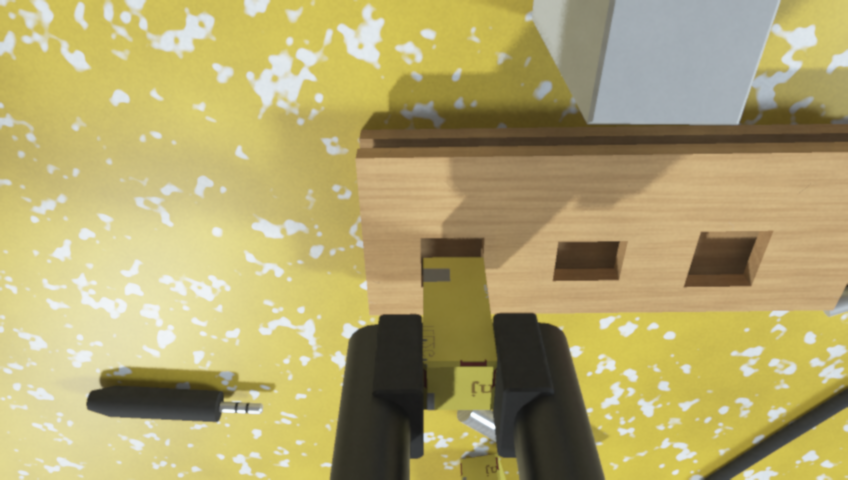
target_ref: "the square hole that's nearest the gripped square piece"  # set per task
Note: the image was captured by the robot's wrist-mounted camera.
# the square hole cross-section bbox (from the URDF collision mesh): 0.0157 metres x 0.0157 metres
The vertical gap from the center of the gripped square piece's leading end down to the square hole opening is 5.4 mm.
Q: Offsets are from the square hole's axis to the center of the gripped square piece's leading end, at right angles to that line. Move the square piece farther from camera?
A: No
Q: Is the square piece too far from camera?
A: Yes
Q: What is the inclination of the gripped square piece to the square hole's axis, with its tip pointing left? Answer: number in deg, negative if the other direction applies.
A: 0
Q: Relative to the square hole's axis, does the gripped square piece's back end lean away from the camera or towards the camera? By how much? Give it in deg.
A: 0 degrees
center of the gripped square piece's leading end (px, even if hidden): (452, 278)
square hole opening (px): (451, 263)
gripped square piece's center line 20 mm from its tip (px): (456, 336)
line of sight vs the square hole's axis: 38 degrees
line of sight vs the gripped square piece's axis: 39 degrees
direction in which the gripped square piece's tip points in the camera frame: [0.00, -0.58, 0.82]
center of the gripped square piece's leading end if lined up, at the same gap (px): (452, 276)
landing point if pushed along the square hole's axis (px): (452, 265)
